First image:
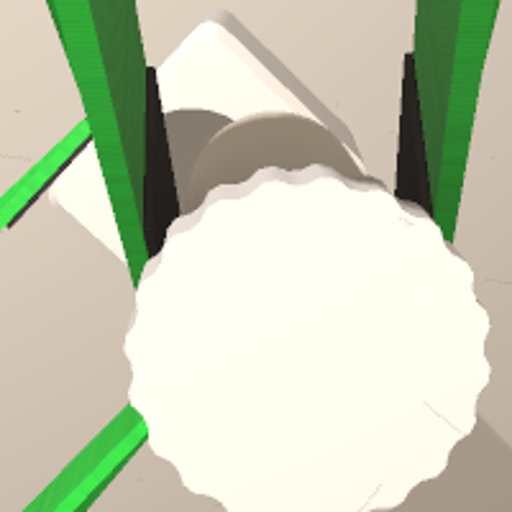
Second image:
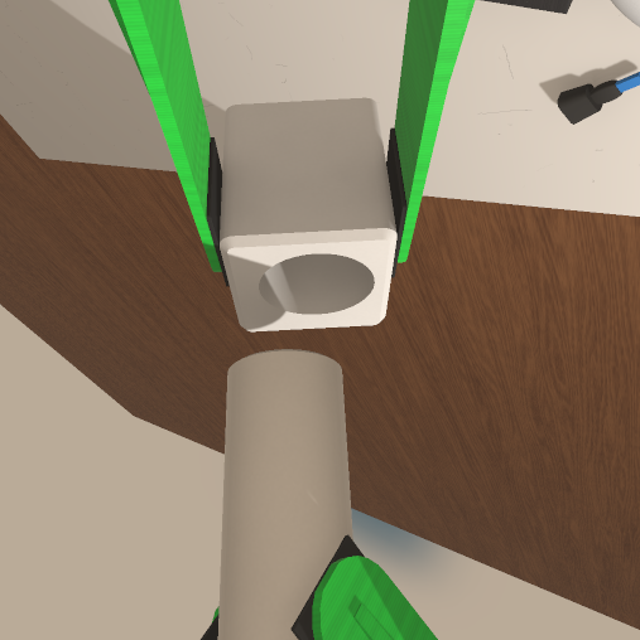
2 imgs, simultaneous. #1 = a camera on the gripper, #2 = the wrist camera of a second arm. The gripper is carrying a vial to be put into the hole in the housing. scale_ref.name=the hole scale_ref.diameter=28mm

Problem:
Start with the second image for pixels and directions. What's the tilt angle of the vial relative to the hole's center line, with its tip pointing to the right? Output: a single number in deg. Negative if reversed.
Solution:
+0.6
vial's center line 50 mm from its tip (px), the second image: (288, 605)
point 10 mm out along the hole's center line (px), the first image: (189, 200)
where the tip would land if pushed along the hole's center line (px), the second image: (283, 310)
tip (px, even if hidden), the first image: (274, 196)
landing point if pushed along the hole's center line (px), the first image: (274, 178)
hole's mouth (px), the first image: (193, 189)
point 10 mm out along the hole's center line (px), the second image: (319, 323)
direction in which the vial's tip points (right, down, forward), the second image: [-0.04, -0.85, 0.53]
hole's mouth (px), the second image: (316, 286)

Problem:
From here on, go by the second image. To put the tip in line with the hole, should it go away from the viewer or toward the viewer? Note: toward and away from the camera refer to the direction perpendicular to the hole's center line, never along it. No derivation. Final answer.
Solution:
toward

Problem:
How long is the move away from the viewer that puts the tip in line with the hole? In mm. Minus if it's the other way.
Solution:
-11.3
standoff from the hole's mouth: 16.3 mm
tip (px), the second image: (285, 369)

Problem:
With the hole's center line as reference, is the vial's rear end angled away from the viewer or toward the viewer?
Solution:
away

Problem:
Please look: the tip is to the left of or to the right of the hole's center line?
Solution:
left
